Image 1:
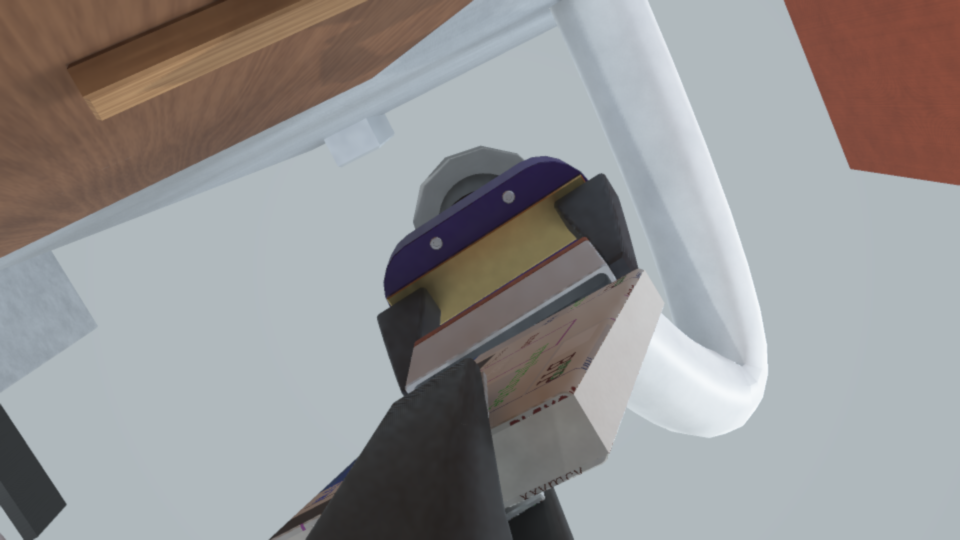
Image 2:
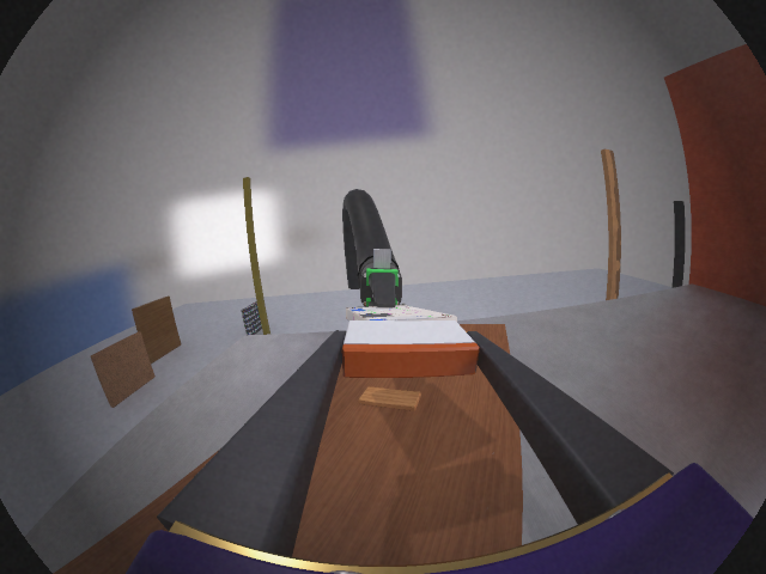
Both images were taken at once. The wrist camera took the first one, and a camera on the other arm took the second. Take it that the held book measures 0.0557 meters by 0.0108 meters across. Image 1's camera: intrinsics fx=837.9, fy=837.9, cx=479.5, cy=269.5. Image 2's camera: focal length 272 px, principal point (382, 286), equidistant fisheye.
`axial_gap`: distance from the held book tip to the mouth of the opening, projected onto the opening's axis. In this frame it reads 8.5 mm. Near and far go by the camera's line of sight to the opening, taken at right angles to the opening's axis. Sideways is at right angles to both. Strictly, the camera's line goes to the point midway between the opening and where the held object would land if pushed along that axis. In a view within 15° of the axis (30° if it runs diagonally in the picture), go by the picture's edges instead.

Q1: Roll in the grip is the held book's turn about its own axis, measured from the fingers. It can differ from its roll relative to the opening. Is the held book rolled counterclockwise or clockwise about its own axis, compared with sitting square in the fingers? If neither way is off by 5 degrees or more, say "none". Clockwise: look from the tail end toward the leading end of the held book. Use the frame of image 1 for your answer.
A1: none
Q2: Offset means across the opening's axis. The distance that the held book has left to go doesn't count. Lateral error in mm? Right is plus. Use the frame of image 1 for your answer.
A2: 8.0 mm
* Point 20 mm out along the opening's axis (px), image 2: (399, 321)
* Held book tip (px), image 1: (550, 342)
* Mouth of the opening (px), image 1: (518, 349)
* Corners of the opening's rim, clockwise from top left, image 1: (410, 389), (604, 269), (628, 308), (435, 425)
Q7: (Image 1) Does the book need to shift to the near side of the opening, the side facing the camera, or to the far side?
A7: far
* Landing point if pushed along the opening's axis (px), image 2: (418, 332)
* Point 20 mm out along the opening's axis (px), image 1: (523, 376)
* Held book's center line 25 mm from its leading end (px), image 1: (525, 373)
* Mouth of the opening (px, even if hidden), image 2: (403, 332)
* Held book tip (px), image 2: (416, 327)
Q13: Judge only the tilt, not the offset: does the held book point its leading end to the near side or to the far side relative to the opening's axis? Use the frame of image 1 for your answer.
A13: Far side
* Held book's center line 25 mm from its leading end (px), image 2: (401, 321)
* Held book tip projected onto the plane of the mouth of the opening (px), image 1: (547, 331)
